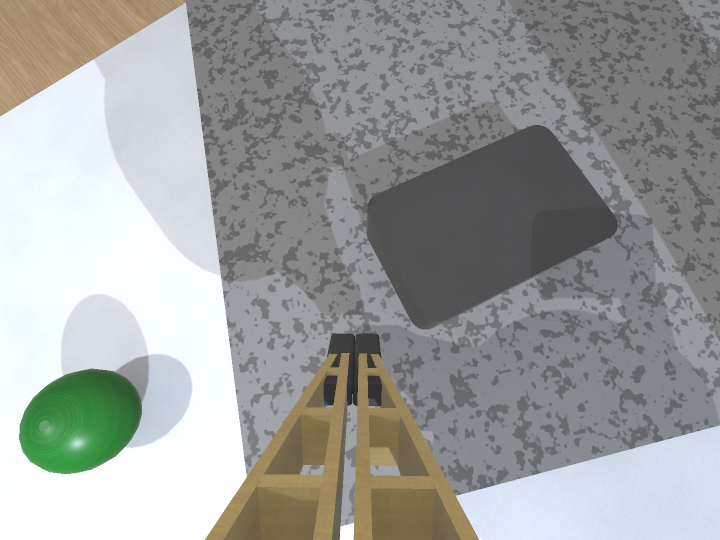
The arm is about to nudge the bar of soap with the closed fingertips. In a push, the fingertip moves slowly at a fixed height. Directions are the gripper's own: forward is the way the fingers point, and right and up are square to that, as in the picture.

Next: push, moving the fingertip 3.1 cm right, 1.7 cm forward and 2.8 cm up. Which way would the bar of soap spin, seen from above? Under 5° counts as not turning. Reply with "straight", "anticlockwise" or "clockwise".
straight
